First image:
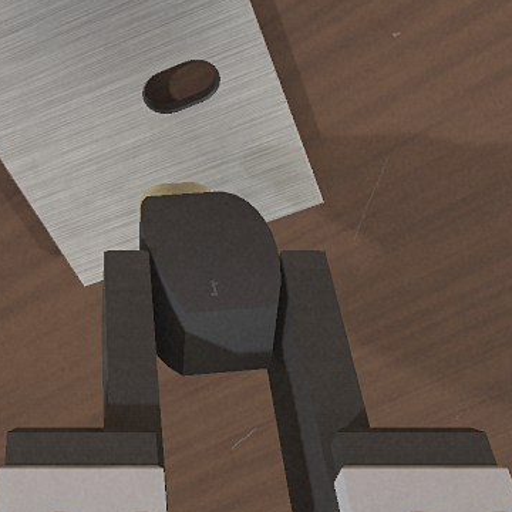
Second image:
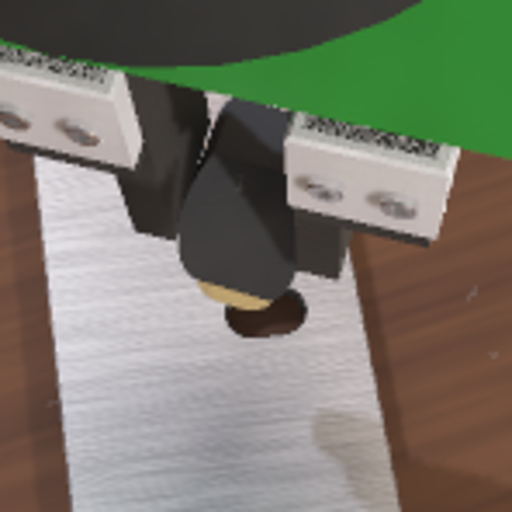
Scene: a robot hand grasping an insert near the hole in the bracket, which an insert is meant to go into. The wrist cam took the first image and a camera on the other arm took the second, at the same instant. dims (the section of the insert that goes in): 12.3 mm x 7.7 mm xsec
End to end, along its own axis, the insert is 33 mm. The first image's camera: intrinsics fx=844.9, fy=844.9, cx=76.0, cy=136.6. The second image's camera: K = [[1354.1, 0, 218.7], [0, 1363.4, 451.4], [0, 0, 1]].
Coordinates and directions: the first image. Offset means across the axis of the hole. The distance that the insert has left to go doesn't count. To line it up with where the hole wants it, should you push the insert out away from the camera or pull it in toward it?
Pull in
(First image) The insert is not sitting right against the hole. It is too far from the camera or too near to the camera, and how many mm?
Too far from the camera, by 6.7 mm.
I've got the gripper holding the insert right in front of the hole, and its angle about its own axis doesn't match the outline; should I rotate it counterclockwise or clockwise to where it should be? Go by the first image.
Rotate it 24° counterclockwise.
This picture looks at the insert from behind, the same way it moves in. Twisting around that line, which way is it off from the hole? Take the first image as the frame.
Clockwise.
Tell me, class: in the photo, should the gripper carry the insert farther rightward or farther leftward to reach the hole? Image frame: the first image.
It should carry it farther rightward.
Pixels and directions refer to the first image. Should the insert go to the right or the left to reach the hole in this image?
The right
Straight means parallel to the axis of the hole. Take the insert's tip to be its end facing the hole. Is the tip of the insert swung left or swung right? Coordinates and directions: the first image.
It's swung left.
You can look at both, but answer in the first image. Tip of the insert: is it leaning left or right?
Left.
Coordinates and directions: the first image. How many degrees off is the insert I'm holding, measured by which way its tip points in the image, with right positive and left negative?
-5°
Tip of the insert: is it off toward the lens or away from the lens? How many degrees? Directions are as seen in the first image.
Away from the lens, 8°
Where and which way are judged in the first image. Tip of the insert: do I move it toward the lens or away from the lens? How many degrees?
Toward the lens, 8°
